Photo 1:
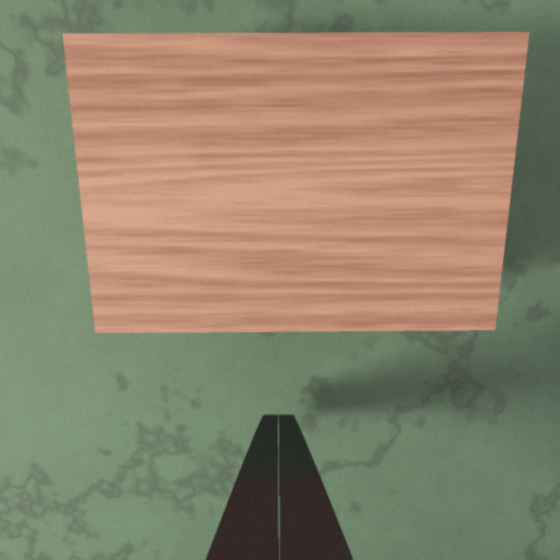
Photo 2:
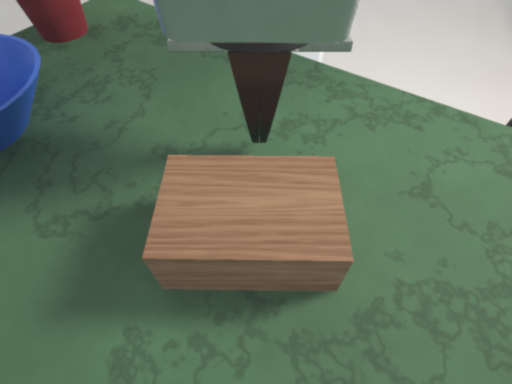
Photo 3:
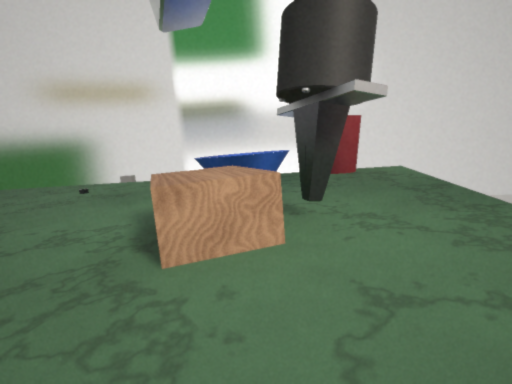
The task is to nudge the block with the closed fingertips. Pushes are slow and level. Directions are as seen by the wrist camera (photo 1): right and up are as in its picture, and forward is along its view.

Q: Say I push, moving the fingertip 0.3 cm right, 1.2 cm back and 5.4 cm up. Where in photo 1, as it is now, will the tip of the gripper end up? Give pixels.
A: [289, 253]

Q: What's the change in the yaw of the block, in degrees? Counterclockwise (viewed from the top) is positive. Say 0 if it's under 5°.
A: 0

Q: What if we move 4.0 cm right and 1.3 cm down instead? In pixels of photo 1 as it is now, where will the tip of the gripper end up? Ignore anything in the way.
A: [404, 465]

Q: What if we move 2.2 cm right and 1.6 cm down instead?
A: [346, 477]
